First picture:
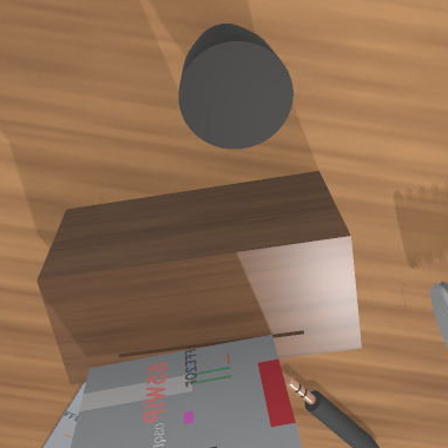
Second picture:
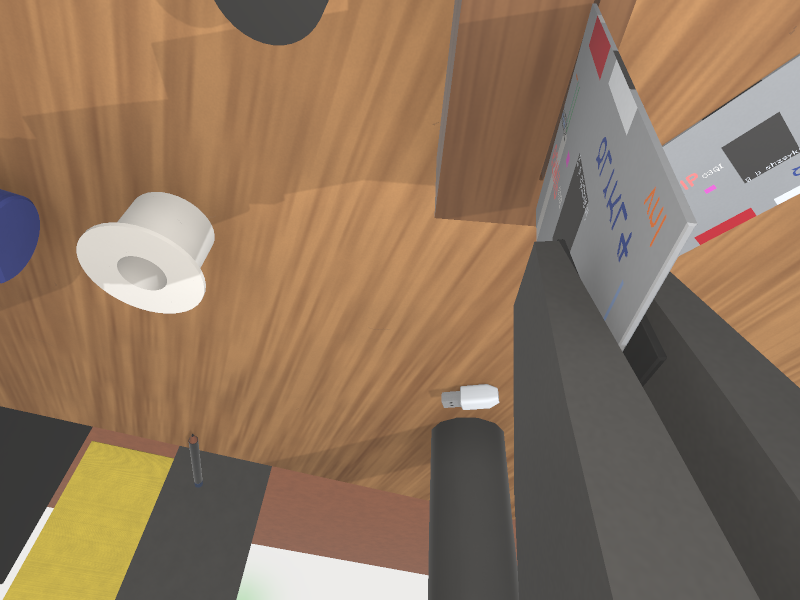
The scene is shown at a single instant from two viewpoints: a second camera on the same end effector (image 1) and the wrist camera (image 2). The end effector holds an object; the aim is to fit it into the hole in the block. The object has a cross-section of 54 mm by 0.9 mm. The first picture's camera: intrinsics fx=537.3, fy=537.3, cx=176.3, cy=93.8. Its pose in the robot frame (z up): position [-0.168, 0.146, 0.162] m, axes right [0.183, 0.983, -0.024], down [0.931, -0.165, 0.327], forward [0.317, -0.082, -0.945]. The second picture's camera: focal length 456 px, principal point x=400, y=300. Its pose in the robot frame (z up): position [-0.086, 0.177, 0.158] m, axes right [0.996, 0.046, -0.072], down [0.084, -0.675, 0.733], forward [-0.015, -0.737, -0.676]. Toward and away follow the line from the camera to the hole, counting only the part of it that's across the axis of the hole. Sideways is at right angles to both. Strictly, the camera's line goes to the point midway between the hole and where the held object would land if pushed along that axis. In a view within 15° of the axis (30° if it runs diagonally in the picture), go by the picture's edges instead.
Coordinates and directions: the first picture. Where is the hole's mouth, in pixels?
x=210, y=344
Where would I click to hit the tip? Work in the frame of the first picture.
x=180, y=352
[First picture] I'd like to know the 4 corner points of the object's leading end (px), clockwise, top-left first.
x=93, y=367, x=267, y=334, x=267, y=337, x=94, y=369
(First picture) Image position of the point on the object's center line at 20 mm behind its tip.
x=180, y=405
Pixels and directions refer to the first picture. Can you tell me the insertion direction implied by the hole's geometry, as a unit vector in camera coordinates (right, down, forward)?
[0.02, -0.33, 0.94]
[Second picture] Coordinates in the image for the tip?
x=561, y=122
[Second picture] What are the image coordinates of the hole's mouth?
x=570, y=86
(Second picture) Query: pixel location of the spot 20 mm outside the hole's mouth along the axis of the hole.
x=586, y=124
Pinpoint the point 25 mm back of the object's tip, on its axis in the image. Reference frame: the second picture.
x=567, y=168
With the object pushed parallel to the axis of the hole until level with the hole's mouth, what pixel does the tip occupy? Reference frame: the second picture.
x=560, y=120
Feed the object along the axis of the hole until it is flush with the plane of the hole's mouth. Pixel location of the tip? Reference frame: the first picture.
x=180, y=348
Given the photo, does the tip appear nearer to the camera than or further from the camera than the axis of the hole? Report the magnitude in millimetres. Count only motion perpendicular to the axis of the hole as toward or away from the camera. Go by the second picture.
further, 7.3 mm
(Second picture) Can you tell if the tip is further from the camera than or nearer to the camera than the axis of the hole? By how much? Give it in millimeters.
further, 7.3 mm
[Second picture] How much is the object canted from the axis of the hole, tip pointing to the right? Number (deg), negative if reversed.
4
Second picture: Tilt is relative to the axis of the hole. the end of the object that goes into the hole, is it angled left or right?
right
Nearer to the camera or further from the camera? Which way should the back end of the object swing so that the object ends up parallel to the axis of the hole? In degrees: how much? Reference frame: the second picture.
further, 6 degrees
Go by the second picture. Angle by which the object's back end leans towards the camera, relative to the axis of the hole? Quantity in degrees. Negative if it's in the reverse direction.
6
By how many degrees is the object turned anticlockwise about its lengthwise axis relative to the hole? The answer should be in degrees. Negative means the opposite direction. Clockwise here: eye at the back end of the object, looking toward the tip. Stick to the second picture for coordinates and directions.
2
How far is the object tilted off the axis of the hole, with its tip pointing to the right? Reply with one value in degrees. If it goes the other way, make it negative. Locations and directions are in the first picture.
-1
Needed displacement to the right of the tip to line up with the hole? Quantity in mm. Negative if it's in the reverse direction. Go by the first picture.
8.7
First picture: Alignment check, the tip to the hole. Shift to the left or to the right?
right
